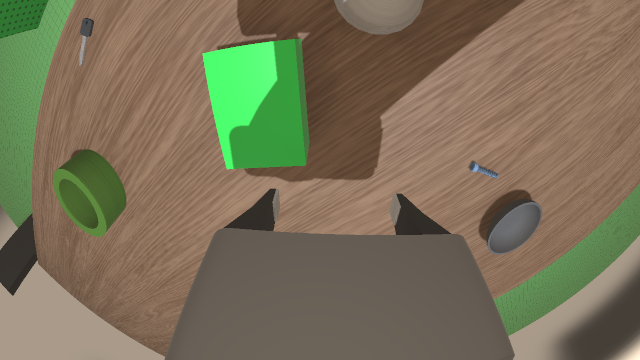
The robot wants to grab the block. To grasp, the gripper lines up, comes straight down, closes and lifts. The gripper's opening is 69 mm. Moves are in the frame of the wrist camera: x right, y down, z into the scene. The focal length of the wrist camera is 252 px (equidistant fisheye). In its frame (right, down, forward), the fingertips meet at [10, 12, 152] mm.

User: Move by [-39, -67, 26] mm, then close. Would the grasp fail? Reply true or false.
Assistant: true

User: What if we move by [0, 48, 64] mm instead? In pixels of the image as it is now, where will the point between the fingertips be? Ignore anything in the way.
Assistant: [331, 249]

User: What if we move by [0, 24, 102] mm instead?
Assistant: [329, 216]

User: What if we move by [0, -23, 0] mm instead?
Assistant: [336, 162]

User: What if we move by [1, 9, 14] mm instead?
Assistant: [336, 212]

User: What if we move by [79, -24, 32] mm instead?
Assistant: [432, 164]

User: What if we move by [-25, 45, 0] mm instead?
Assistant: [295, 270]

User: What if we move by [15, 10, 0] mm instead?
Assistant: [360, 215]
